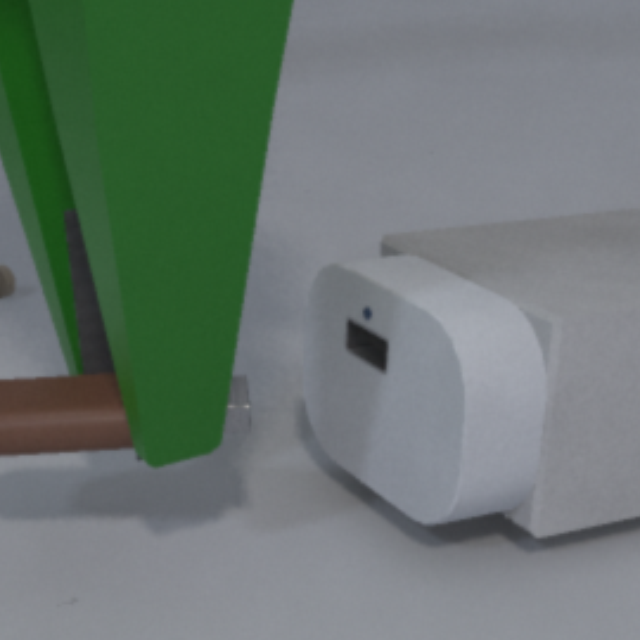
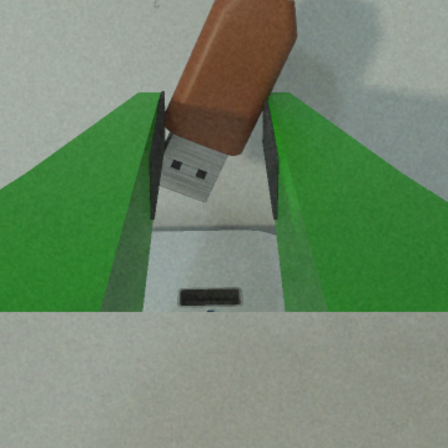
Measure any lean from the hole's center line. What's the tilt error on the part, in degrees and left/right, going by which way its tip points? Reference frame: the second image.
24° left
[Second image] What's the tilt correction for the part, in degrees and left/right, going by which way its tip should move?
24° right
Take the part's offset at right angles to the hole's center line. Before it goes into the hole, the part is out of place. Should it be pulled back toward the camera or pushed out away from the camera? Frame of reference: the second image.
Pulled back
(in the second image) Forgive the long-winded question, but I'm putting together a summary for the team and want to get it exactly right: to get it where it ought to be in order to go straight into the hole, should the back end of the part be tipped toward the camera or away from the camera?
Toward
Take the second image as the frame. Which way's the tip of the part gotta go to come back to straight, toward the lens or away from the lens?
Away
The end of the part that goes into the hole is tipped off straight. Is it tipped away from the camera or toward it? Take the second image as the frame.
toward
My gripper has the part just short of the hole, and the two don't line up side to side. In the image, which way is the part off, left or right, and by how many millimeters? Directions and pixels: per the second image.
Left, 6.2 mm
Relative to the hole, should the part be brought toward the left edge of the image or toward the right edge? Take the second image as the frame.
It should be brought toward the right edge.
